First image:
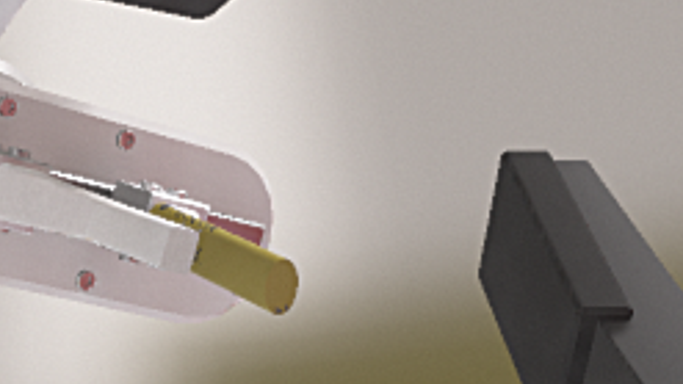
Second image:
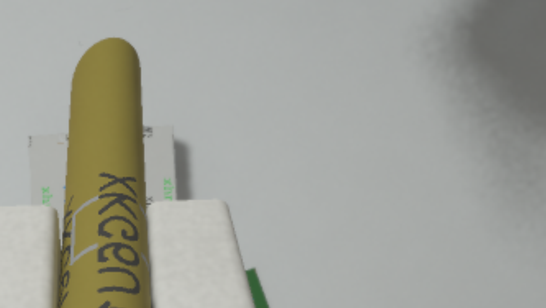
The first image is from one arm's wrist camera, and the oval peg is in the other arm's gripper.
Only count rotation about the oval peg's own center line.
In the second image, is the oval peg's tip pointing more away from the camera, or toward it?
away

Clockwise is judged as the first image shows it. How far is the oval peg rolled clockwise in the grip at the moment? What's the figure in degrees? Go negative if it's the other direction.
-17

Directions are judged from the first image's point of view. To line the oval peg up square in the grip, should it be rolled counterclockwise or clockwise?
clockwise
